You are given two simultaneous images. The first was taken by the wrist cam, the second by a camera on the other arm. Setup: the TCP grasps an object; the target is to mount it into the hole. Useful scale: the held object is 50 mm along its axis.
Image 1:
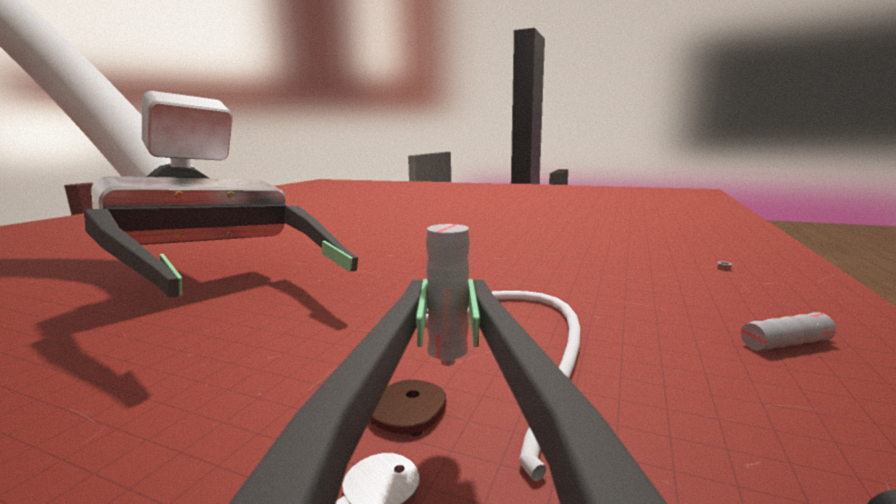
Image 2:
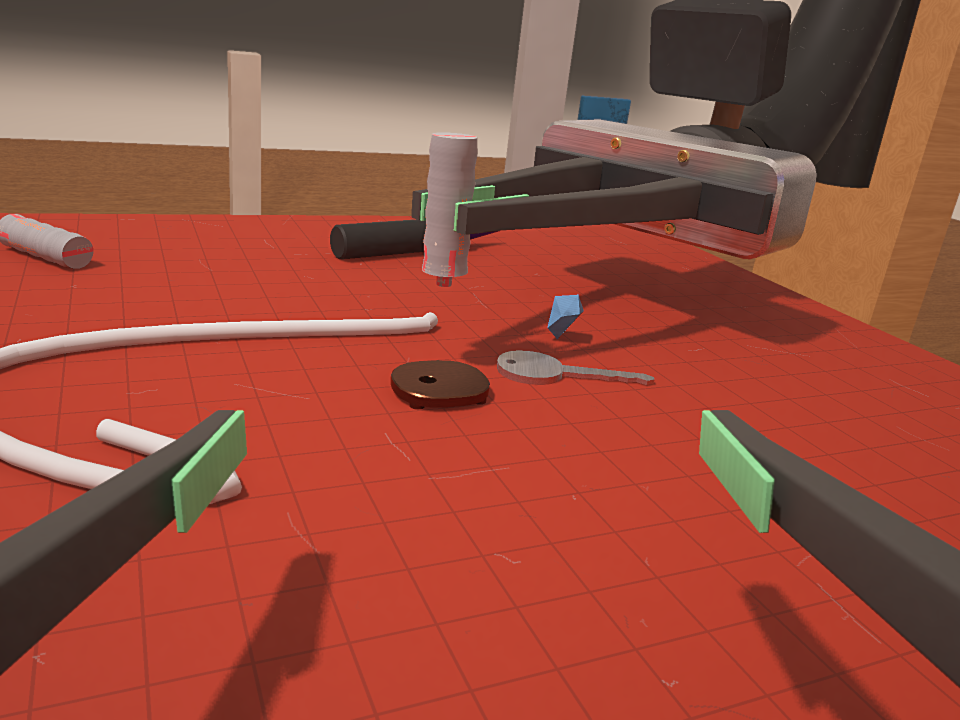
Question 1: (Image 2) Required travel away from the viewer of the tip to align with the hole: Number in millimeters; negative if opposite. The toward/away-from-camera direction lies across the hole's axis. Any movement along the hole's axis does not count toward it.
-24.5
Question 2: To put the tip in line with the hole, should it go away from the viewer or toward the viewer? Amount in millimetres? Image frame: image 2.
24.5 mm toward
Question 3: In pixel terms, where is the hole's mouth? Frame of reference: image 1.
[412, 393]
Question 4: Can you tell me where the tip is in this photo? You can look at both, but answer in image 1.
[447, 362]
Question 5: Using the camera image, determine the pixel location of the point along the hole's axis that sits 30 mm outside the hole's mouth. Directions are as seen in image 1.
[409, 329]
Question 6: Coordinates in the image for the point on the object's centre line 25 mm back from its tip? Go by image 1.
[447, 298]
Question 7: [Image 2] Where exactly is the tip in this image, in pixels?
[443, 284]
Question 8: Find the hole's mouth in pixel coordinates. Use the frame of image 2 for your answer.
[427, 379]
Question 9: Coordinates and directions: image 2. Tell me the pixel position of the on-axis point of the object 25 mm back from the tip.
[449, 213]
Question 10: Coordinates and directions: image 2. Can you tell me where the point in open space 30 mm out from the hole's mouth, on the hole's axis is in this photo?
[435, 293]
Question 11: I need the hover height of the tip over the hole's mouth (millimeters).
25.3
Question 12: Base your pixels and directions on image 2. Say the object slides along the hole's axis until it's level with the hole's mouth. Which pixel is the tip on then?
[437, 351]
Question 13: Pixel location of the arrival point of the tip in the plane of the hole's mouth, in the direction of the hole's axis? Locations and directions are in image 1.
[449, 421]
